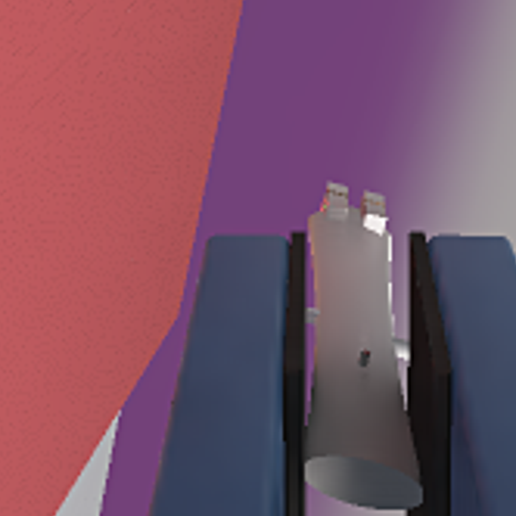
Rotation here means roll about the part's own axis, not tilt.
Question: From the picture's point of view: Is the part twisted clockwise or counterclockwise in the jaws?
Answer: Clockwise
